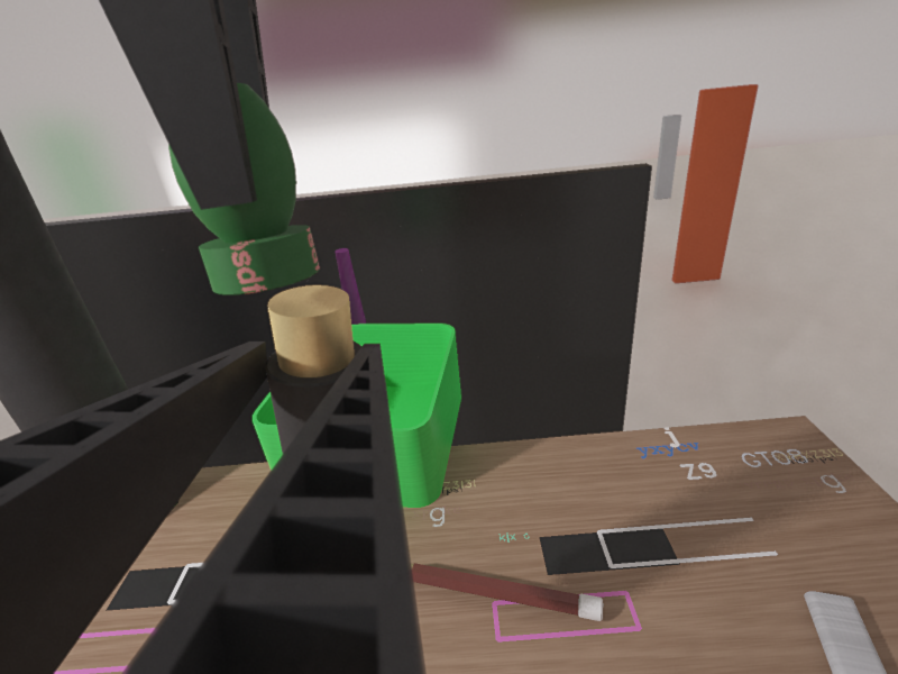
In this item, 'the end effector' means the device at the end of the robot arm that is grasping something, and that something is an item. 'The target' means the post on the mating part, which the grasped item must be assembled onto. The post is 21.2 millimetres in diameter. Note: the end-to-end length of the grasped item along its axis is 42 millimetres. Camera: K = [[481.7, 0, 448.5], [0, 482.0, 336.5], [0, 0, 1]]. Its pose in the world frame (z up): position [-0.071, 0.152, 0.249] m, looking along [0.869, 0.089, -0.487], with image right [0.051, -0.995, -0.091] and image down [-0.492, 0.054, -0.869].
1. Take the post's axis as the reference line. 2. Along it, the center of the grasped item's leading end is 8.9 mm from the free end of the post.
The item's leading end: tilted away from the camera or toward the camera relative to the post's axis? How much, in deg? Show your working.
Leading end at (268, 278)
10 mm back along its center line: (256, 238)
If it were straight, that would be at (261, 239)
The difference has a component of 1.7 px away from the camera
At about 1.18 px/mm, that's 1.7 / 1.18 = 1.4 mm
Its rear end leans asin(1.4 / 10) = 8° that way, so its leading end points toward the camera
So: Toward, 8°
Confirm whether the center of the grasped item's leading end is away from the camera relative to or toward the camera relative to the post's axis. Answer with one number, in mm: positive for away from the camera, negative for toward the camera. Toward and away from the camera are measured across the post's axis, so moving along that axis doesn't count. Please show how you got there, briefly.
Leading end at (268, 278), post at (309, 300)
Gap along the axis ≈ 8.9 mm
Pushed straight on, it lands at (273, 311)
Its miss has a component of 6.8 px toward the camera
Scale that way ≈ 1.52 px/mm
Offset = 6.8 / 1.52 = 4.5 mm
So: -4.5
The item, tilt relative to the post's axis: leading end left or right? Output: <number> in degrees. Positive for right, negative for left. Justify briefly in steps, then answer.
Leading end at (268, 278)
10 mm back along its center line: (256, 238)
If it were straight, that would be at (261, 239)
The difference has a component of 4.5 px left
At about 4.44 px/mm, that's 4.5 / 4.44 = 1.0 mm
Its rear end leans asin(1.0 / 10) = 6° that way, so its leading end points right
So: 6
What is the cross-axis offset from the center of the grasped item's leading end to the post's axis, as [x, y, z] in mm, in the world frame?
[7.6, -6.8, -0.9]
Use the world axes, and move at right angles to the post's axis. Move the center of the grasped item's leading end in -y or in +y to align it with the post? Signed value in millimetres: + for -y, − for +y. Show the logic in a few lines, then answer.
Move right ≈ 9.2 mm, along [0.38, -0.92, -0.10]
Move away from the camera ≈ 4.5 mm, along [0.93, 0.38, 0.02]
y: 9.2 × -0.92 + 4.5 × 0.38 = -6.8 mm
So: 6.8
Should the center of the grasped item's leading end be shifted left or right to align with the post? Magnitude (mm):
Right, 9.2 mm
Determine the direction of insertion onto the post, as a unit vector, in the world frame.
[-0.02, 0.10, -0.99]
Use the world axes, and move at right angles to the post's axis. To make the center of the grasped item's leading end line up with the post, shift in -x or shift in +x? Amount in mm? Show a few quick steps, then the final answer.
Move right ≈ 9.2 mm, along [0.38, -0.92, -0.10]
Move away from the camera ≈ 4.5 mm, along [0.93, 0.38, 0.02]
x: 9.2 × 0.38 + 4.5 × 0.93 = 7.7 mm
So: +x, 7.7 mm
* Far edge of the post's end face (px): (305, 286)
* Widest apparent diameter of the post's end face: 81 px
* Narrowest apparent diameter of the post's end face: 31 px
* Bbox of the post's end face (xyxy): [268, 285, 348, 317]
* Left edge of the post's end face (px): (268, 305)
